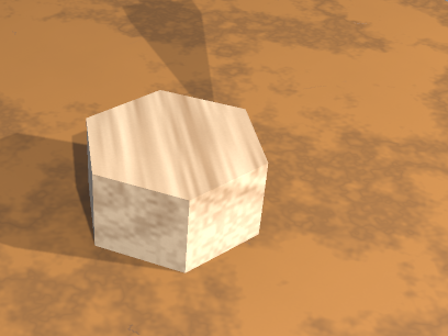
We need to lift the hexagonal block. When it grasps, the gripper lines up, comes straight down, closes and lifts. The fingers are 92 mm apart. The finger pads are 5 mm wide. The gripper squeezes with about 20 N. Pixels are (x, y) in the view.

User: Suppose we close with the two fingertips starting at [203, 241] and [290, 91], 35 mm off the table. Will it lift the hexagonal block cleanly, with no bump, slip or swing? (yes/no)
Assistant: no
